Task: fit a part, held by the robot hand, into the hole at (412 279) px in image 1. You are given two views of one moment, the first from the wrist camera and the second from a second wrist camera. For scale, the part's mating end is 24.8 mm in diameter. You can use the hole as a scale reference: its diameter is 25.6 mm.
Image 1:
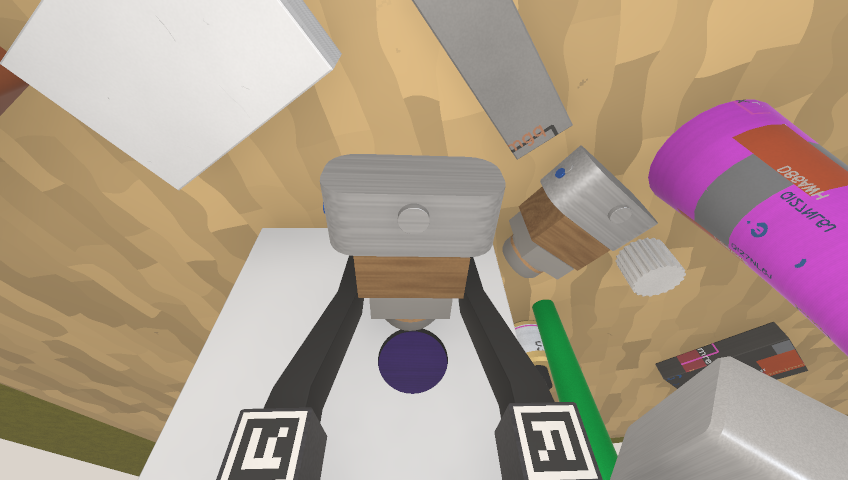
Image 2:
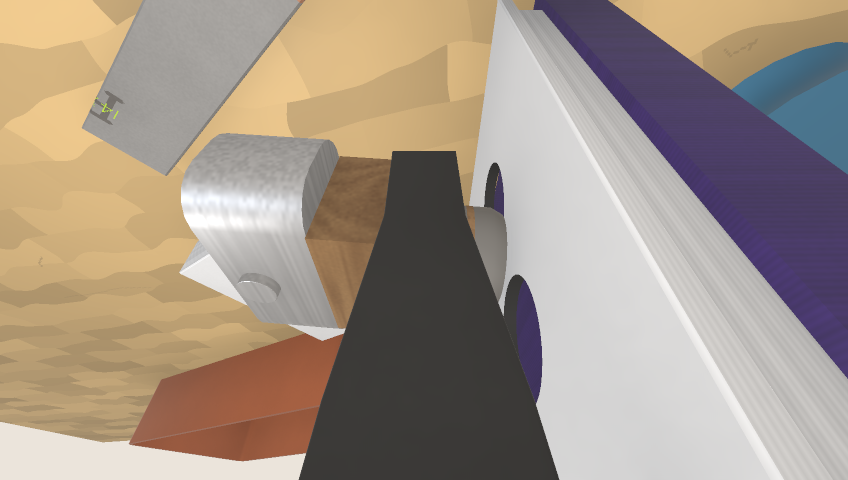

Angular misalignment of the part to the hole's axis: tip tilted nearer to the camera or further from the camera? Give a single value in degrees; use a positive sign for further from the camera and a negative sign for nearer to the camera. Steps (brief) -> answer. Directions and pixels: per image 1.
Tip at (410, 308)
50 mm back along its center line: (413, 204)
If it were straight, that would be at (409, 212)
The difference has a component of 8.4 px further from the camera
At about 1.99 px/mm, that's 8.4 / 1.99 = 4.2 mm
Its tail end leans asin(4.2 / 50) = 5° that way, so its tip points nearer to the camera
Answer: -5
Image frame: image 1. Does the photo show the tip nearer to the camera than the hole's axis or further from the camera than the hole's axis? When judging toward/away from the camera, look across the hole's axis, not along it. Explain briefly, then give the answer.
Image 1: tip at (410, 308), hole at (412, 279)
Image 2: tip at (496, 259), hole at (492, 210)
Let g be the gap along the axis, d the offset away from image 1's camera, and s the offset to the right in image 1
s ≈ -1.1 mm
In image 1 it looks -11.8 mm out along the axis: 0.64 g + 0.77 d = -11.8
In image 2 it looks -1.2 mm out along the axis: 0.98 g + 0.15 d - 0.14 s = -1.2
Solving: g = 1.1 mm, d = -16.2 mm
Answer: Nearer
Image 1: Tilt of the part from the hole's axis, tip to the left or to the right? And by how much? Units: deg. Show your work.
Tip at (410, 308)
50 mm back along its center line: (413, 204)
If it were straight, that would be at (409, 212)
The difference has a component of 3.6 px to the right
At about 3.23 px/mm, that's 3.6 / 3.23 = 1.1 mm
Its tail end leans asin(1.1 / 50) = 1° that way, so its tip points to the left
Answer: 1 degree left
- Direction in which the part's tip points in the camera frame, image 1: [-0.04, 0.78, 0.62]
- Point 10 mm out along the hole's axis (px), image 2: (456, 210)
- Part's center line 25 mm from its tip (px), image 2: (395, 251)
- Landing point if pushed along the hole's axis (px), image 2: (501, 259)
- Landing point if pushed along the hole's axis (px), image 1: (410, 309)
